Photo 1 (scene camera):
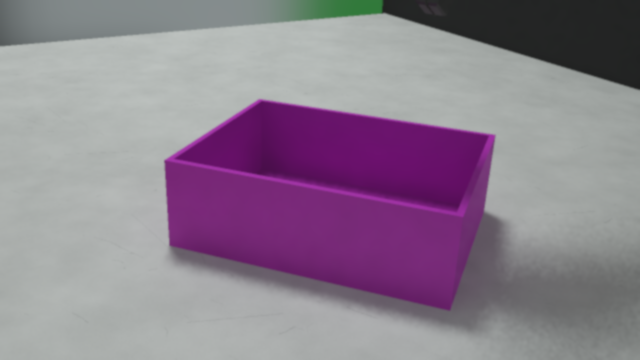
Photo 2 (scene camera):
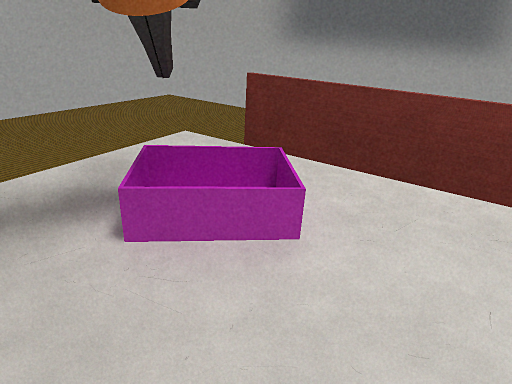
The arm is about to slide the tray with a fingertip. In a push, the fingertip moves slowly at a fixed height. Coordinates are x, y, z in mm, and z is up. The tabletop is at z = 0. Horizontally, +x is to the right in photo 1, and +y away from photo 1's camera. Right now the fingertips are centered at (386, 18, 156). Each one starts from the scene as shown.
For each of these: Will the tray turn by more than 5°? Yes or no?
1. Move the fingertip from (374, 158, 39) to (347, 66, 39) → No
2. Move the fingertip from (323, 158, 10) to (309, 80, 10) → Yes
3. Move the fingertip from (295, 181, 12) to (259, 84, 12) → Yes
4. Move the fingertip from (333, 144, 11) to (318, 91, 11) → Yes
